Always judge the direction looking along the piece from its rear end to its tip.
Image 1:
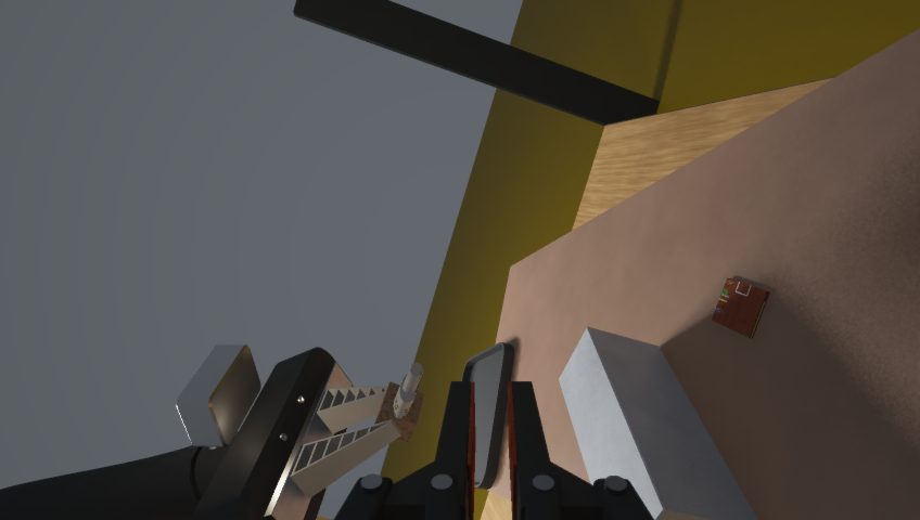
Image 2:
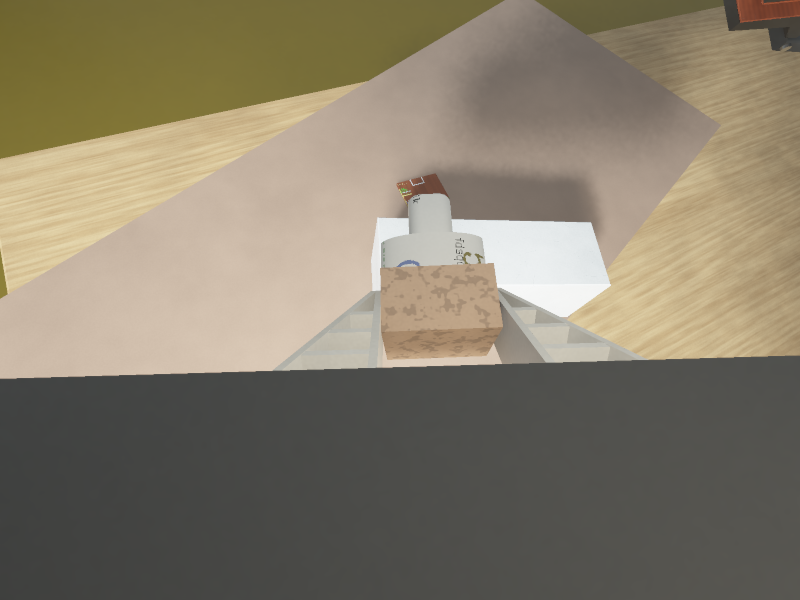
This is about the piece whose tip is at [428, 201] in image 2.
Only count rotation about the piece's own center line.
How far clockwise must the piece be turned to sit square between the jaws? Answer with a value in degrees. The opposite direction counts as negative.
2
